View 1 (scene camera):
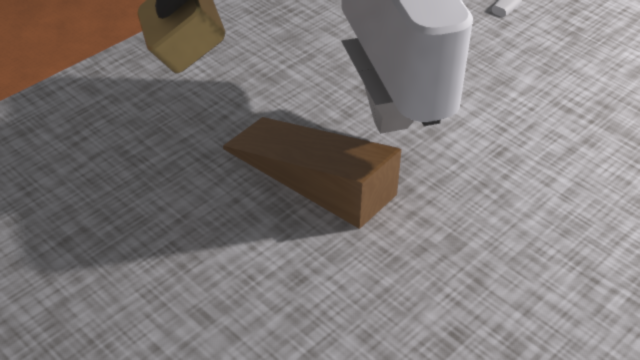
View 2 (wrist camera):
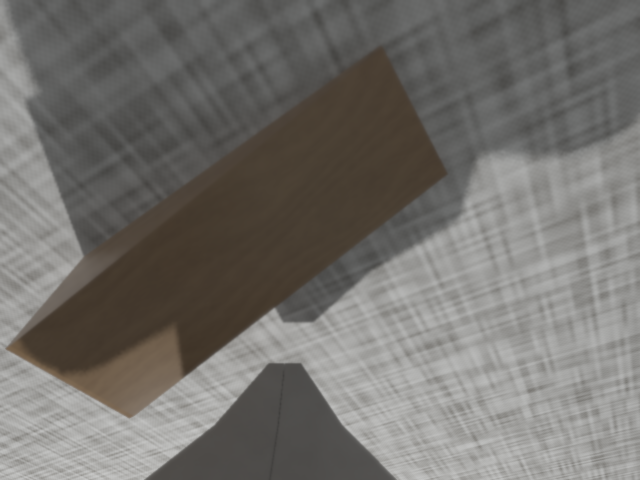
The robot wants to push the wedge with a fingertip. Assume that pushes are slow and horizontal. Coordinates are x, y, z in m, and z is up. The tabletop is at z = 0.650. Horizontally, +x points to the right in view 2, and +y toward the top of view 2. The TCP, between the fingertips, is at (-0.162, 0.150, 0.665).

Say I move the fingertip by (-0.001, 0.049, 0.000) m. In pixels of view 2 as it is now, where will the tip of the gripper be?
(270, 262)

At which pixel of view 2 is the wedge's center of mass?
(203, 264)

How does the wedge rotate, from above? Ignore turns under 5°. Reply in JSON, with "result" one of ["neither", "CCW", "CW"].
{"result": "CCW"}
